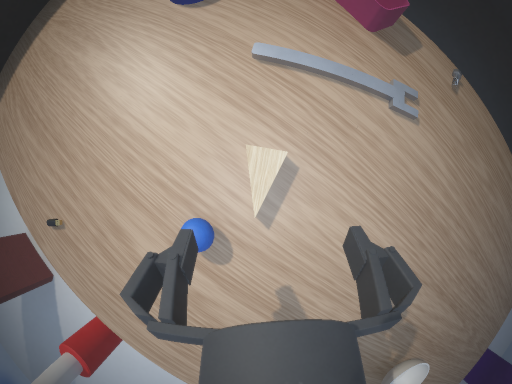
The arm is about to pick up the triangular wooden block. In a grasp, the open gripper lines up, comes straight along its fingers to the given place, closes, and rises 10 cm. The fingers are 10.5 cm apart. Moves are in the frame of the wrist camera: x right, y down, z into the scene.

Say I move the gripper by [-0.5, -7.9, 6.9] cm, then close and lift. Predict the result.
The fingers miss it, and close on air.
